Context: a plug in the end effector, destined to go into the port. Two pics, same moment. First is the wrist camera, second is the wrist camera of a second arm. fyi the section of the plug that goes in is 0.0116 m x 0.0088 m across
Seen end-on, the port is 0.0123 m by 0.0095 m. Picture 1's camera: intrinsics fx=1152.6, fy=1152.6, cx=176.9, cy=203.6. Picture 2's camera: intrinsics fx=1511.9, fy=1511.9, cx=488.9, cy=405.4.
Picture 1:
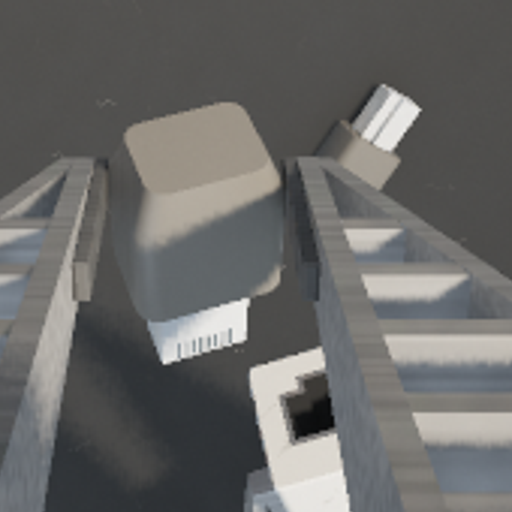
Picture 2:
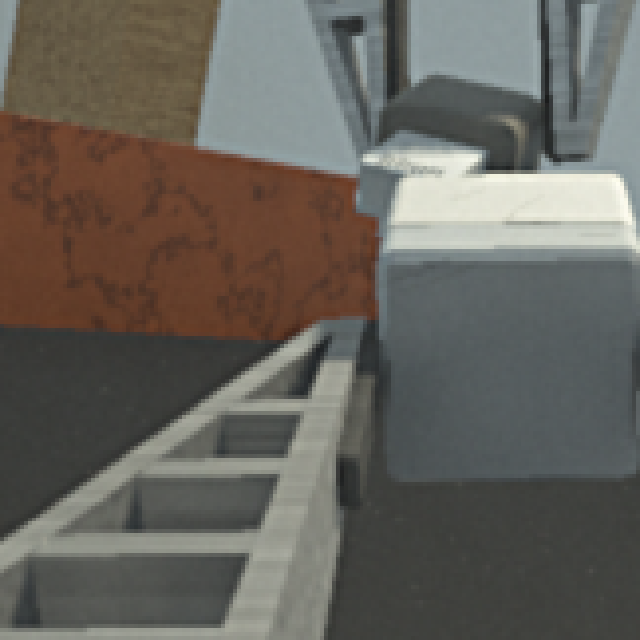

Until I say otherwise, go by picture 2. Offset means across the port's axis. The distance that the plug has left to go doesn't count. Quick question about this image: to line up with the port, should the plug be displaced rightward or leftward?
It should be displaced rightward.
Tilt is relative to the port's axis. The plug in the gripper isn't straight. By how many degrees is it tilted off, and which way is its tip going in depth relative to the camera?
2.2°, tip away from the camera
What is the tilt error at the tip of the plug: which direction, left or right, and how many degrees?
Left, 16.1°
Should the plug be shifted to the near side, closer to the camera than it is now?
Yes
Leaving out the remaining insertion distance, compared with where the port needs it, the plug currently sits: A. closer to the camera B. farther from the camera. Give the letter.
B
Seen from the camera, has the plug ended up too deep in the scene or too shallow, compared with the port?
Too deep
